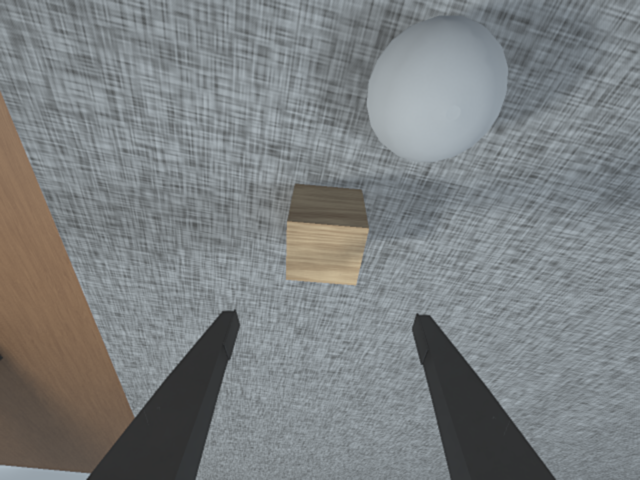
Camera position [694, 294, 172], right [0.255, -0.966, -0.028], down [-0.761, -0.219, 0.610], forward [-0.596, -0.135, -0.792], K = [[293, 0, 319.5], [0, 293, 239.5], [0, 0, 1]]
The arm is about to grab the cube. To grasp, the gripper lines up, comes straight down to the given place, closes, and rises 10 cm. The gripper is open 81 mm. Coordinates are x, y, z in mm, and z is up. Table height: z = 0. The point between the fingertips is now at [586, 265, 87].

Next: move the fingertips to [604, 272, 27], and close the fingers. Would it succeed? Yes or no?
Yes
